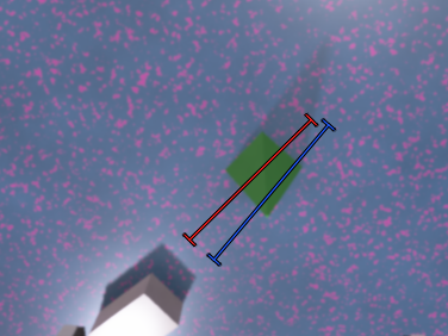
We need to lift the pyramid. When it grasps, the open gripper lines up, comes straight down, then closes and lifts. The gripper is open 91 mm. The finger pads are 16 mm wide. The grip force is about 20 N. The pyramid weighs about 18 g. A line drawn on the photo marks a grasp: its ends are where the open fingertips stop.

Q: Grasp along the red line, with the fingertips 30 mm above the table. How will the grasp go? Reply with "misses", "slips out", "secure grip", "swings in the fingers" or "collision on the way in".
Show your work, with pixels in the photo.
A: Open fingertips: (189, 239) and (311, 119)
Way in: clear.
The fingers overlap it by 27 mm from their tips.
Width at the pads: 15 mm
Once gripped, the pads press on it about 15° from head-on.
Weight: about 18 g
Center of mass: (264, 178), 5 mm horizontally from the middle of where it's gripped
The pads can hold that.
Answer: secure grip
